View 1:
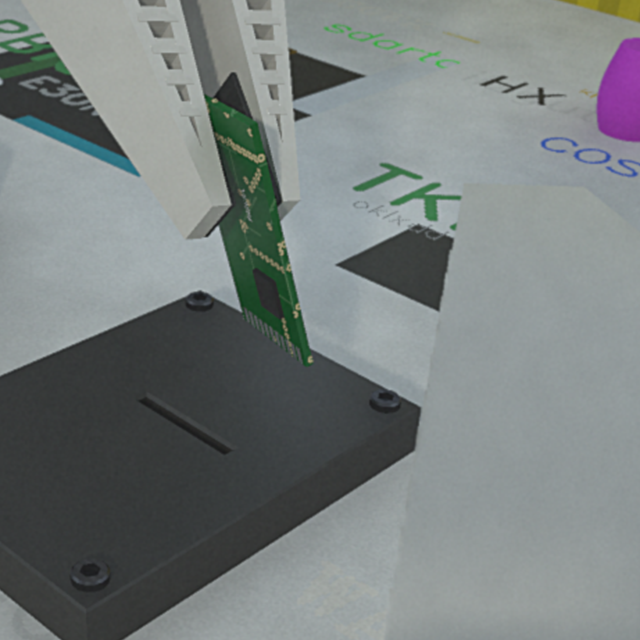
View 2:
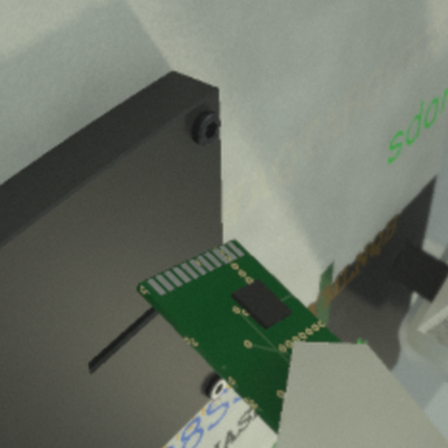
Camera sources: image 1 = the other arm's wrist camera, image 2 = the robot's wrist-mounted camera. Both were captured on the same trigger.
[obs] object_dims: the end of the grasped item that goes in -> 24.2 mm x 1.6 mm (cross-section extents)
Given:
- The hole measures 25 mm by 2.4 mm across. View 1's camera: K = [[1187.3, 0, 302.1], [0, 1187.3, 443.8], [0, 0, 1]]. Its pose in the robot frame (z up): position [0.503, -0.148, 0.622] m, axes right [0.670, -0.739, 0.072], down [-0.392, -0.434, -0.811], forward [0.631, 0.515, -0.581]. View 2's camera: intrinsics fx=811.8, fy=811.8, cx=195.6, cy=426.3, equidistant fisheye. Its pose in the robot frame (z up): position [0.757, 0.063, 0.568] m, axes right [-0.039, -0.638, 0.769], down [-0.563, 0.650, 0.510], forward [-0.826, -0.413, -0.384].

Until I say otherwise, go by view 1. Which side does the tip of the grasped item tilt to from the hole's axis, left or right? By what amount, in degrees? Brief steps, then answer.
Tip at [277, 341]
50 mm back along its center line: [219, 112]
If it were straight, that would be at [294, 98]
The difference has a component of 73.9 px left
At about 5.68 px/mm, that's 73.9 / 5.68 = 13.0 mm
Its back end leans asin(13.0 / 50) = 15° that way, so its tip points right
Answer: Right, 15°
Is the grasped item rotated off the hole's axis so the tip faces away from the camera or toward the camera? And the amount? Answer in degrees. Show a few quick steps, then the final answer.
If it were straight, the grasped item would be seen about 59° from end-on
It's seen about 55° from end-on
Its back end leans 59 - 55 = 4° toward the camera, so its tip points away from the camera
Answer: Away, 4°
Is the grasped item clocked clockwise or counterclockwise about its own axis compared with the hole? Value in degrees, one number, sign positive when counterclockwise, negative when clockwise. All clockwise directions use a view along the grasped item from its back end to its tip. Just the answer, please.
-15
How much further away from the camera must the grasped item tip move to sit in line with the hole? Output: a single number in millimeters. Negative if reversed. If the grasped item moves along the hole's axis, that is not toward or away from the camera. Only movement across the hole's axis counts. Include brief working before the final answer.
View 1: tip at [277, 341], hole at [184, 422]
View 2: tip at [187, 262], hole at [135, 327]
Let g be the gap along the axis, d the offset away from view 1's camera, and s the offset to the right in view 1
s ≈ 17.9 mm
In view 1 it looks 16.7 mm out along the axis: 0.82 g + 0.57 d - 0.03 s = 16.7
In view 2 it looks 1.6 mm out along the axis: 0.87 g - 0.49 d - 0.11 s = 1.6
Solving: g = 11.7 mm, d = 13.4 mm
Answer: -13.4
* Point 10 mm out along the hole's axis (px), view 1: [184, 379]
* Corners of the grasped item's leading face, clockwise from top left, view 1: [243, 319], [250, 316], [313, 364], [306, 368]
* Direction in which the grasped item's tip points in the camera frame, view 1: [0.19, 0.74, 0.64]
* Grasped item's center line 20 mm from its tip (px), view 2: [267, 341]
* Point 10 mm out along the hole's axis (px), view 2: [173, 351]
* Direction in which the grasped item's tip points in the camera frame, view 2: [-0.67, -0.71, 0.23]
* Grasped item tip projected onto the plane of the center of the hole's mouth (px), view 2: [137, 235]
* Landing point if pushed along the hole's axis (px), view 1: [274, 389]
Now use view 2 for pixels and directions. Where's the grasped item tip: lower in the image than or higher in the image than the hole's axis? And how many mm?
Higher, 15.3 mm
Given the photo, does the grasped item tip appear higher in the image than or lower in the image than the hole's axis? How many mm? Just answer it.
Higher, 15.3 mm
